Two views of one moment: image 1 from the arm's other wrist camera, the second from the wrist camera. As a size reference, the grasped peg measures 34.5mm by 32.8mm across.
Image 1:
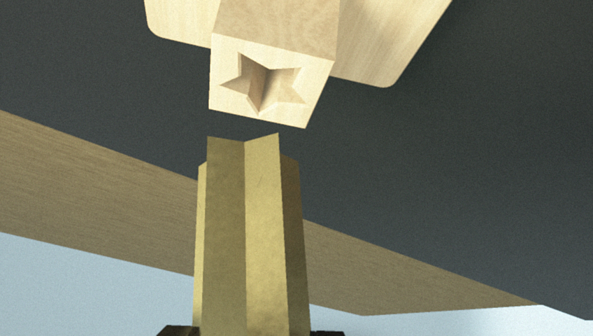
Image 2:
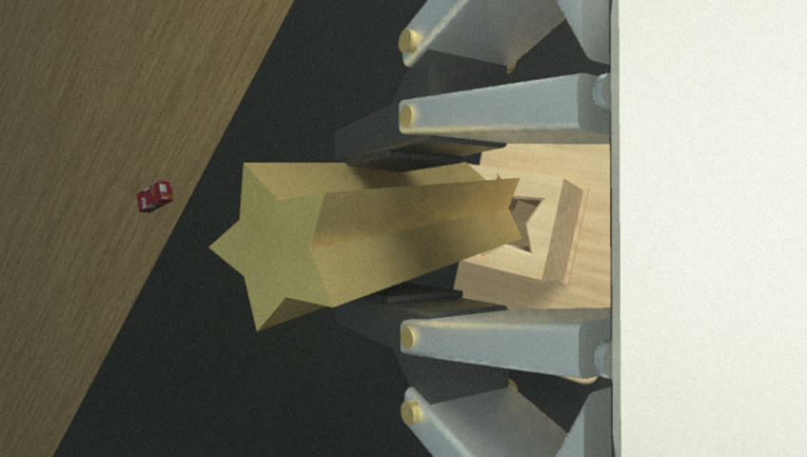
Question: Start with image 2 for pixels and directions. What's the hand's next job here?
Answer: Tilt the grasped peg's back end 10° up in the image, pivoting on its tip. Turn it 11° clockwise, as seen from its back end. Move the grasped peg 2.3 mm down in the image and 3.9 mm farther from the camera. Then slide it straight in.
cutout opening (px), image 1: [265, 88]
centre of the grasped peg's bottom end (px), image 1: [247, 156]
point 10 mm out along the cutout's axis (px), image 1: [261, 109]
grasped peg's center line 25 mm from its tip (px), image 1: [248, 228]
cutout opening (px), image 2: [500, 219]
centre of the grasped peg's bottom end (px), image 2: [482, 208]
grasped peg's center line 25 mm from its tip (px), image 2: [452, 214]
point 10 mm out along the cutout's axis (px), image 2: [492, 217]
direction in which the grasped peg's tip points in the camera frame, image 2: [0.51, -0.10, 0.85]
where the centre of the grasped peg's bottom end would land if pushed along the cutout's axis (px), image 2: [510, 216]
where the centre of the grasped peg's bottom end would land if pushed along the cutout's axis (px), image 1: [261, 80]
